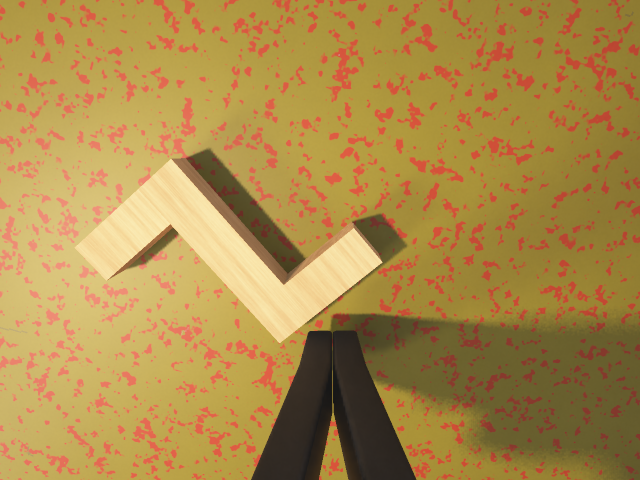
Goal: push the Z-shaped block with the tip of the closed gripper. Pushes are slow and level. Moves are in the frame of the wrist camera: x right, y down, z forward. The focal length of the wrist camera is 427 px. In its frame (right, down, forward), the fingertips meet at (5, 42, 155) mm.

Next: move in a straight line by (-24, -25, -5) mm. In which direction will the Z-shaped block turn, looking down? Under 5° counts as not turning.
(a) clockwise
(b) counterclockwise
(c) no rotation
c

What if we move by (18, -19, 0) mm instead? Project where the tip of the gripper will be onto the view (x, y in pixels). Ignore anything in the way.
(381, 303)
